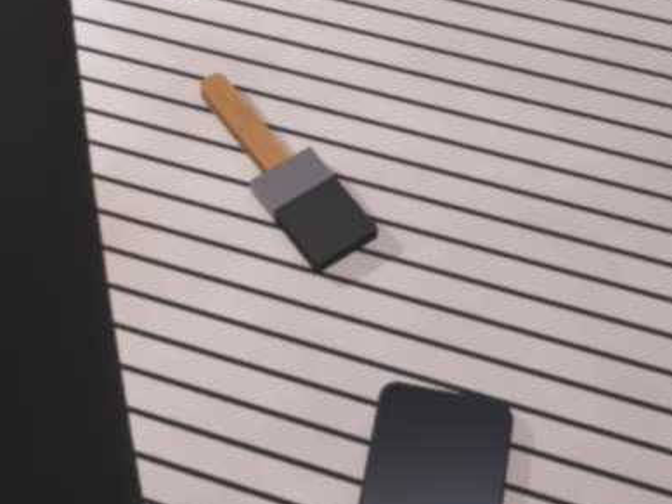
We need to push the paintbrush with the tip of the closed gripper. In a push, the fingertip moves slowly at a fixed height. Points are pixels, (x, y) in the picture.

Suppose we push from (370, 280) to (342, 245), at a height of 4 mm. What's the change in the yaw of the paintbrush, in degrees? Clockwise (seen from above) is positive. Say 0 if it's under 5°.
0

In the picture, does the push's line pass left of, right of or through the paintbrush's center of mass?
Through it

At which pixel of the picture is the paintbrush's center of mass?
(286, 176)
